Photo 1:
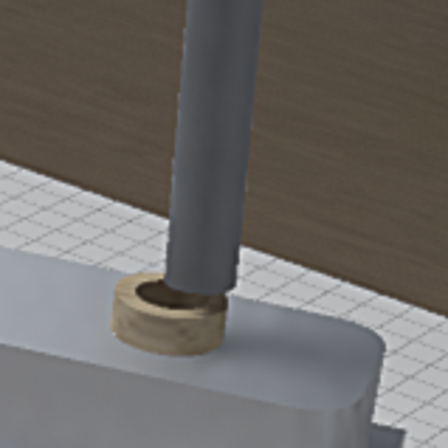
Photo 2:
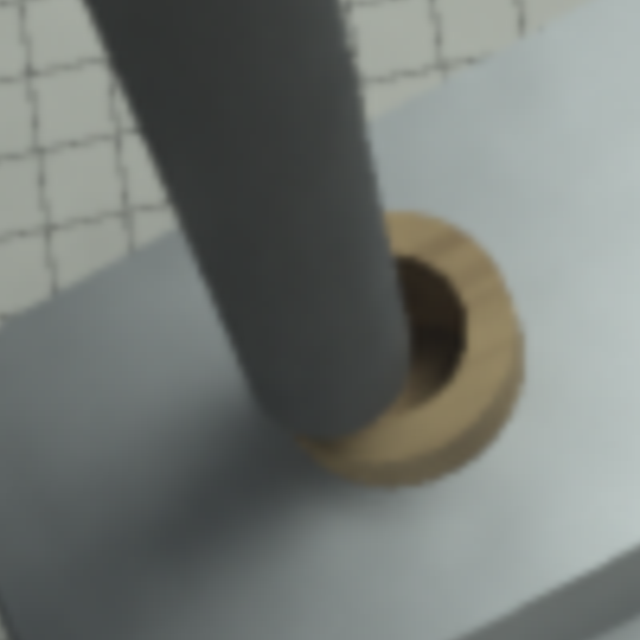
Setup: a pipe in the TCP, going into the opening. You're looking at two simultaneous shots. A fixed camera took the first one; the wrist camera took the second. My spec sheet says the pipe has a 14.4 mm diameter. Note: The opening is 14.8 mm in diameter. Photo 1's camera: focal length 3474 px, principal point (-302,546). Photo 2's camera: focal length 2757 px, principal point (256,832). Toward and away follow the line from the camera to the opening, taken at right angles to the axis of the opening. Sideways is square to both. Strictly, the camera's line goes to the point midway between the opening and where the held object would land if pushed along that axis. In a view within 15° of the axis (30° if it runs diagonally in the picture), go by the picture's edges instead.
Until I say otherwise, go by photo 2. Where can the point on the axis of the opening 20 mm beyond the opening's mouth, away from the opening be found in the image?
(342,255)

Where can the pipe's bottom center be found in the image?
(326,356)

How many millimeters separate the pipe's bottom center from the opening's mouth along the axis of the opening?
3.6 mm

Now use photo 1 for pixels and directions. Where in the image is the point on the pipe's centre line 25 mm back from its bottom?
(211,160)

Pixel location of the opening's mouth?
(171,294)

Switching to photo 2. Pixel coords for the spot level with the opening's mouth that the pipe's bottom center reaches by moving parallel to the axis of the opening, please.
(334,369)

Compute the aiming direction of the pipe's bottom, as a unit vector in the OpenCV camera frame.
[0.11, 0.11, 0.99]

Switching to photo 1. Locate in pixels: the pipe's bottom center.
(200,282)

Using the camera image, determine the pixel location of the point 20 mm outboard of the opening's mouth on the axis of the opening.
(185,201)

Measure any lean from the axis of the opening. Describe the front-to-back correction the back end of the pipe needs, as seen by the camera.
Leaning toward the camera

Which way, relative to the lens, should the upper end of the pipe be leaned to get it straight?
Toward the lens

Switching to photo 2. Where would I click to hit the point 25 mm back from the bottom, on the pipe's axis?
(298,264)

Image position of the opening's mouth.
(384,335)

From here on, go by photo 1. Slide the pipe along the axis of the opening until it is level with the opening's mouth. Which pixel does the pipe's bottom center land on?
(197,298)

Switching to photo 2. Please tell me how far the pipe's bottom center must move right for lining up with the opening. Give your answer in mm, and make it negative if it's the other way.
5.2

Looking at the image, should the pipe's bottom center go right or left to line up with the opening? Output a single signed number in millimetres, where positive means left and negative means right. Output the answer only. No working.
-5.2

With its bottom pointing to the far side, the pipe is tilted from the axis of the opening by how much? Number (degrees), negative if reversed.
4

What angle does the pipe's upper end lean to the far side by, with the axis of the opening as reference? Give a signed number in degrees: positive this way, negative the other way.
-4
